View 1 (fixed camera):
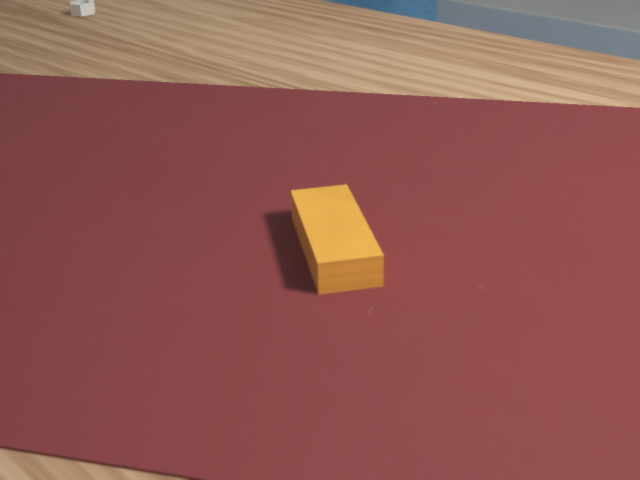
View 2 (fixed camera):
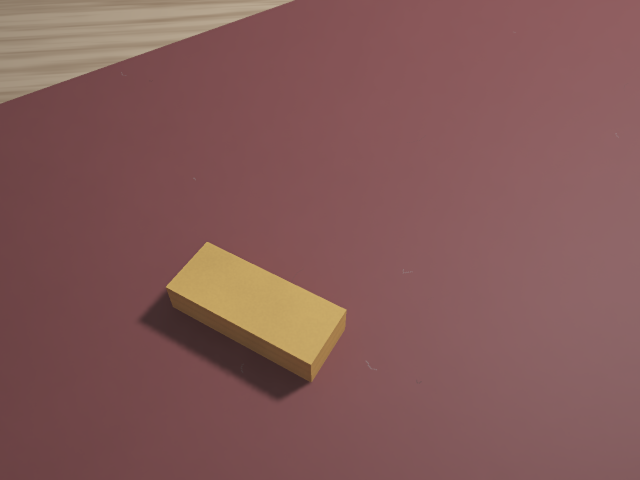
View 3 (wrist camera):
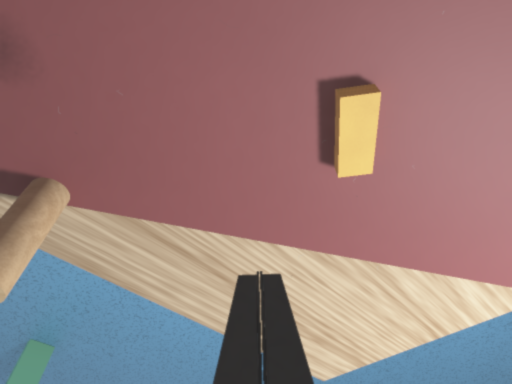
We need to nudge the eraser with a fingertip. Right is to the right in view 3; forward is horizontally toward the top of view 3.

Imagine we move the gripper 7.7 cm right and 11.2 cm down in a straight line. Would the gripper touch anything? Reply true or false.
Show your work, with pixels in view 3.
Path of the gripper's tip: (259, 286) to (376, 131)
Height above the table: 10.9 cm to -0.3 cm
After 11.8 cm, a finger hits the eraser at (372, 130).
Answer: true
